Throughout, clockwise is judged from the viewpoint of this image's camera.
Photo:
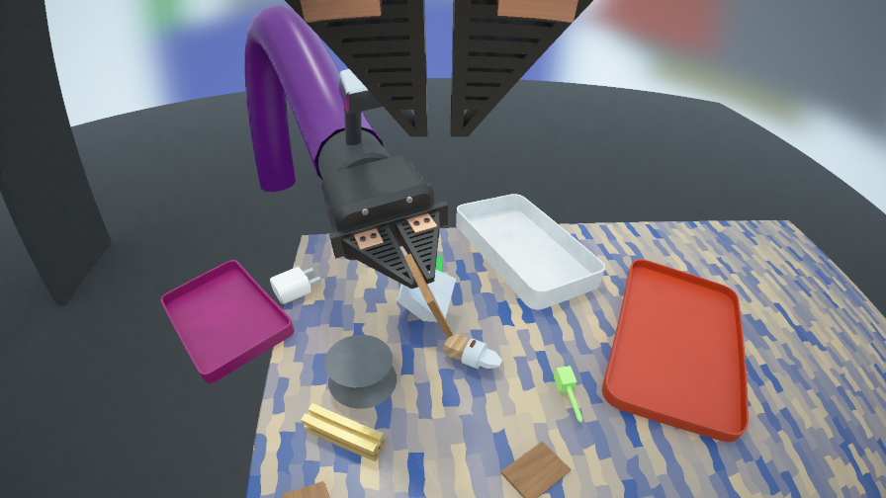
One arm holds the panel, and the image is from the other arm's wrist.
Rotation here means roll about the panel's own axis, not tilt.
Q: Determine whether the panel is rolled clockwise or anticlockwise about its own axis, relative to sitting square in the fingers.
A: Anticlockwise
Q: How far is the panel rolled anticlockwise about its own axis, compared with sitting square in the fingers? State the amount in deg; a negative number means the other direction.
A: 18
